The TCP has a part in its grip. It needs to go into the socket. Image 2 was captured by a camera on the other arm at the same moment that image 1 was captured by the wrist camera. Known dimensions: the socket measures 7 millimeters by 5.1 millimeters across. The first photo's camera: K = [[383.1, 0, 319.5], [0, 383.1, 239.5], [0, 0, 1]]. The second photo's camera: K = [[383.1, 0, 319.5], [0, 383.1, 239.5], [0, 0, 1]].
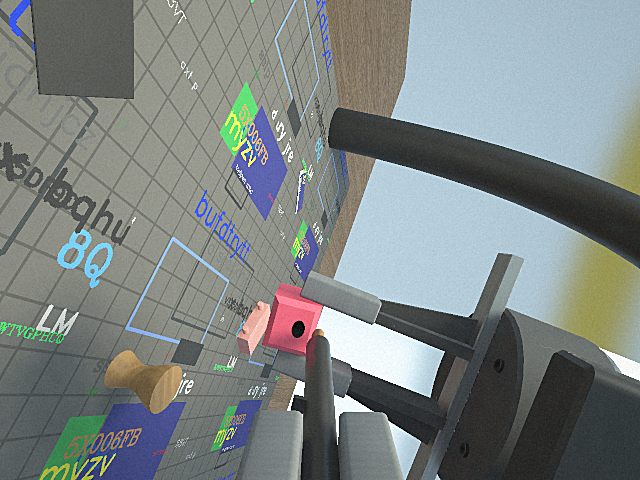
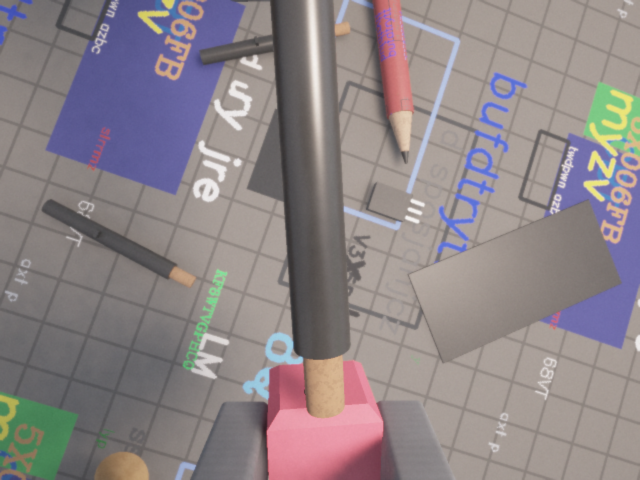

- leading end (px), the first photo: [317, 336]
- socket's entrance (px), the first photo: [298, 329]
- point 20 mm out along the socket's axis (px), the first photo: [296, 345]
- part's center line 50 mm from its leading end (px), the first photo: [318, 402]
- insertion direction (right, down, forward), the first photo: [-0.03, -0.04, 1.00]
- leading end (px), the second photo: [325, 408]
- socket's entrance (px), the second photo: [321, 390]
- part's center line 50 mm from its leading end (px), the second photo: [308, 106]
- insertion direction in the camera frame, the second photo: [0.00, 0.97, 0.25]
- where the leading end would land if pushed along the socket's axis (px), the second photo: [325, 419]
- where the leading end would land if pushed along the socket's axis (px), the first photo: [317, 334]

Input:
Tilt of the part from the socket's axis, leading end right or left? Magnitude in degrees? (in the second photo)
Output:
right, 3°

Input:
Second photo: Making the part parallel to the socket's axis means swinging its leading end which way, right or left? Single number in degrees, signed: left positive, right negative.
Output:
+3

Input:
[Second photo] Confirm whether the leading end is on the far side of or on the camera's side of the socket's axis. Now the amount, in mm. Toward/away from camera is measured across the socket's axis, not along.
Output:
camera's side, 7.9 mm

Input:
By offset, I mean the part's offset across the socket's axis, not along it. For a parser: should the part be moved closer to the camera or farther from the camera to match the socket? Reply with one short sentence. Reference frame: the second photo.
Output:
It should be moved farther from the camera.

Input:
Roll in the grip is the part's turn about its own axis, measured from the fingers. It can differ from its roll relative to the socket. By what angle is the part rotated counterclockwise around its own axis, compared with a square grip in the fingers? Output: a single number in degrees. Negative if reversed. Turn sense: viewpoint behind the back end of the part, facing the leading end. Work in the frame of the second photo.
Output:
-14

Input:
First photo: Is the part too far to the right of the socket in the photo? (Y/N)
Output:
Y

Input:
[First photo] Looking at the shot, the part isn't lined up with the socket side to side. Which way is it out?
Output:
Right
